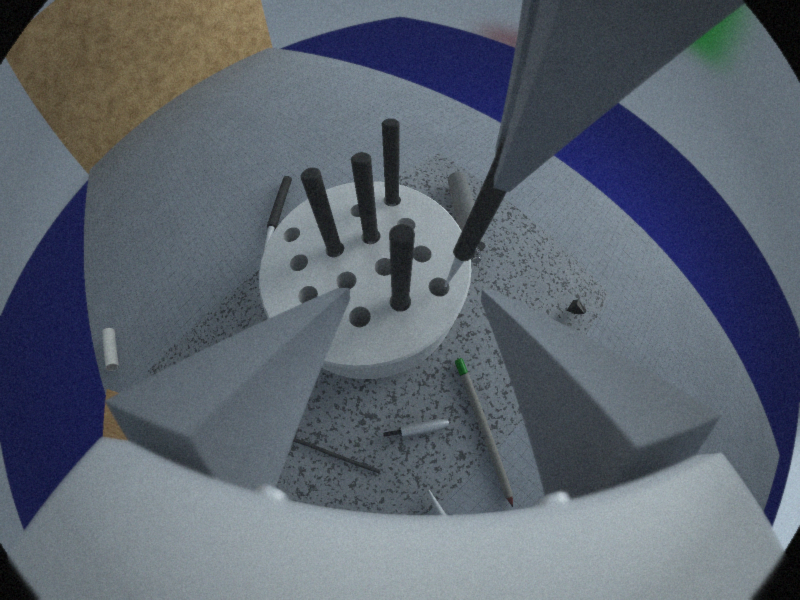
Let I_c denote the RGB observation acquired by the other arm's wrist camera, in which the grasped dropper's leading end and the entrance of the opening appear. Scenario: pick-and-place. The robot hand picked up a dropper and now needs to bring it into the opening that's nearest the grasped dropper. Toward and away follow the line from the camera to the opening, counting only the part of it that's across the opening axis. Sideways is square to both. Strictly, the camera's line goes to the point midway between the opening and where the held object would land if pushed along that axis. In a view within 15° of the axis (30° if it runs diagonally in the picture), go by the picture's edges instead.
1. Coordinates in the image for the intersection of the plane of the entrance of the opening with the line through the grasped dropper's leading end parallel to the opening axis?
(445, 287)

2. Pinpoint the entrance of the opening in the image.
(439, 286)

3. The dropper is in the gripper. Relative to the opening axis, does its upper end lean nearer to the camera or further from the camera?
further

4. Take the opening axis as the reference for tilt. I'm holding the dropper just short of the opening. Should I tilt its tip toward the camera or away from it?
Away from the camera.

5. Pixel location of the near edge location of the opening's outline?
(436, 295)

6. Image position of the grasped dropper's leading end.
(445, 286)

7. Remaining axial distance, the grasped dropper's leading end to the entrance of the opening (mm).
2.1 mm

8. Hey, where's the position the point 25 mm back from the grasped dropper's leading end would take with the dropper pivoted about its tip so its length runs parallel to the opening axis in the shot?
(451, 268)

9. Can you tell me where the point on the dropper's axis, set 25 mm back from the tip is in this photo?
(456, 265)

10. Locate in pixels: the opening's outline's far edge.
(441, 278)

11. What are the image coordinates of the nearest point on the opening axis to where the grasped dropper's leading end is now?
(439, 285)

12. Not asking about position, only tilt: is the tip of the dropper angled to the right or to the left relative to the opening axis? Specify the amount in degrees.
5.2 deg left

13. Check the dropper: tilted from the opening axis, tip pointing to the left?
yes

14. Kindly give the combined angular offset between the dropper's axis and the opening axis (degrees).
9.0

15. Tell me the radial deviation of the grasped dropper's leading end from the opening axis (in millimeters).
4.2
